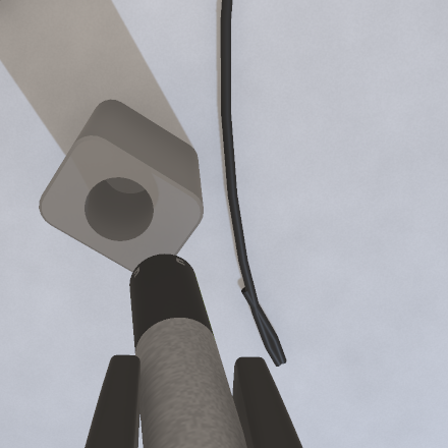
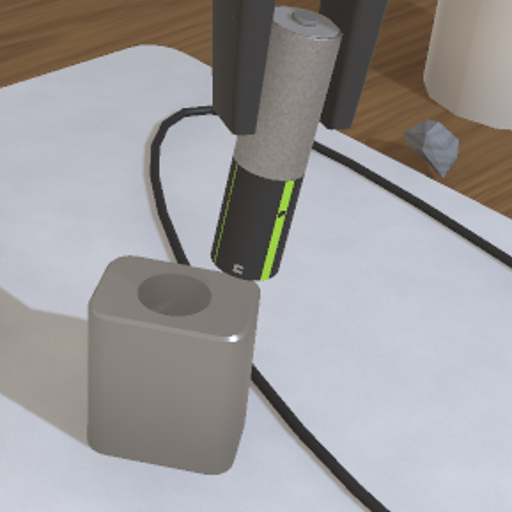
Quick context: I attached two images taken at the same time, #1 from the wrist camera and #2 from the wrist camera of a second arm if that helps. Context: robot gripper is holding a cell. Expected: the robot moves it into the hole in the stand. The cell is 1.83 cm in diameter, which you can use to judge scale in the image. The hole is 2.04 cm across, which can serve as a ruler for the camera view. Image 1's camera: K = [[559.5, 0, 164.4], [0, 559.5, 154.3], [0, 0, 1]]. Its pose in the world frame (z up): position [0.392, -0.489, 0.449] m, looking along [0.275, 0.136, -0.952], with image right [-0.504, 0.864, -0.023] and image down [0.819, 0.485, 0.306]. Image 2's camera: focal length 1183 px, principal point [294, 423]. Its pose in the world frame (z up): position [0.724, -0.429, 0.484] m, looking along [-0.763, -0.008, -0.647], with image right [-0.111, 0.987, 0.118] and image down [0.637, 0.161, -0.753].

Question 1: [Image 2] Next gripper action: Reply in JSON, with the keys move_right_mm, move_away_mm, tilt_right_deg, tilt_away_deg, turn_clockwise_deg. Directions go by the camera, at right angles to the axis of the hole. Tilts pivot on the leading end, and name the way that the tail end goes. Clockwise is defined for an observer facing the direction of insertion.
{"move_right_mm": -17.9, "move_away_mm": 7.5, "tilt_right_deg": -7, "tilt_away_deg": -2, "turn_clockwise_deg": 0}
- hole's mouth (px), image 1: [119, 209]
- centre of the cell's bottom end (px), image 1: [163, 283]
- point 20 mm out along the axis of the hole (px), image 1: [111, 240]
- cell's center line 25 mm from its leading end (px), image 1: [174, 340]
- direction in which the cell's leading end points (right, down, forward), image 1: [-0.10, -0.31, 0.94]
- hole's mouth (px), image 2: [174, 294]
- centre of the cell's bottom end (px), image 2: [244, 262]
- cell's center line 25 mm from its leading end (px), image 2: [265, 177]
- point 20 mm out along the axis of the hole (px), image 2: [178, 231]
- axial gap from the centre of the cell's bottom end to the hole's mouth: 17.3 mm
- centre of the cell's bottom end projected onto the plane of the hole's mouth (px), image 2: [238, 316]
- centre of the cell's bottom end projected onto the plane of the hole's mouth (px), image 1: [164, 253]
